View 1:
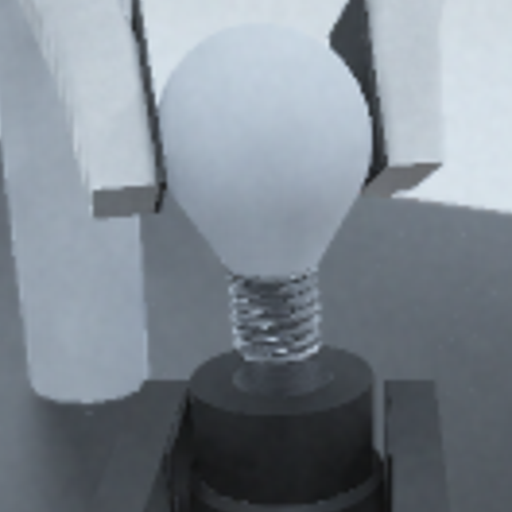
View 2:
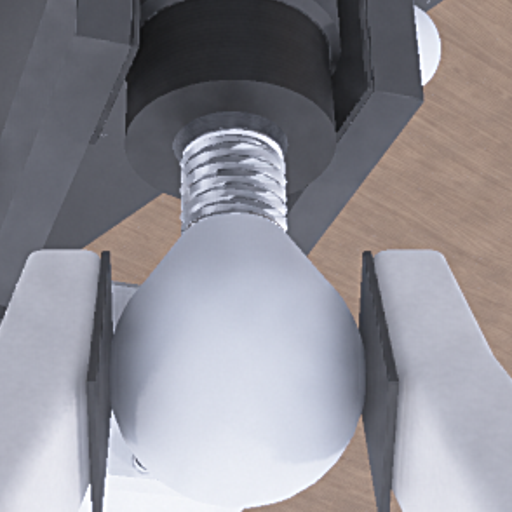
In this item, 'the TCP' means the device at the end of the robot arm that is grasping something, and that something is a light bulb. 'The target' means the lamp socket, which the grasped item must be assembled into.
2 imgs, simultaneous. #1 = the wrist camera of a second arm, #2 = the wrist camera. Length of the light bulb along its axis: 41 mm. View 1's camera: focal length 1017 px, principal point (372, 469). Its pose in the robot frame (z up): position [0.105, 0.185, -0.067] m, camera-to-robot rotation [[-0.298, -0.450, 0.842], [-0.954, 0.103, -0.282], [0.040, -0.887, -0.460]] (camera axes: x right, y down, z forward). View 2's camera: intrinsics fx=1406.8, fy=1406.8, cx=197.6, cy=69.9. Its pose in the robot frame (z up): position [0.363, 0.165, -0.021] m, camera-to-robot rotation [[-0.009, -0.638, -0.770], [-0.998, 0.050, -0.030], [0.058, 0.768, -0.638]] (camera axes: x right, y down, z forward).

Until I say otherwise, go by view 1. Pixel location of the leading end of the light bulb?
(277, 348)
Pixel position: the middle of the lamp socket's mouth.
(281, 376)
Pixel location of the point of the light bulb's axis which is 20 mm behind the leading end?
(268, 200)
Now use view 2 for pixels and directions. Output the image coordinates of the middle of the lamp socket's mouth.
(230, 146)
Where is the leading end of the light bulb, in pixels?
(232, 155)
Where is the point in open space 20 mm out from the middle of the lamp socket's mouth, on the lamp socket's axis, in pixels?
(234, 295)
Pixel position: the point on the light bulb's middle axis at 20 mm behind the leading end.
(235, 309)
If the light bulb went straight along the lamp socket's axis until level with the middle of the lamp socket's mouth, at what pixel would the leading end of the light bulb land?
(231, 134)
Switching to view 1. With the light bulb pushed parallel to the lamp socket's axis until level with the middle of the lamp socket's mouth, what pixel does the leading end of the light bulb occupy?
(279, 369)
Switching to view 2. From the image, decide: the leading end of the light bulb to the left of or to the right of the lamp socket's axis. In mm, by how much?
0.2 mm right
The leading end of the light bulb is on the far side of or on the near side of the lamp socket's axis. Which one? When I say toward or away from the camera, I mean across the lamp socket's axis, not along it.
near side
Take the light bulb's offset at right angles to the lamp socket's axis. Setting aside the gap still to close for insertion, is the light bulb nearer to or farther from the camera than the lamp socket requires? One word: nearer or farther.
nearer
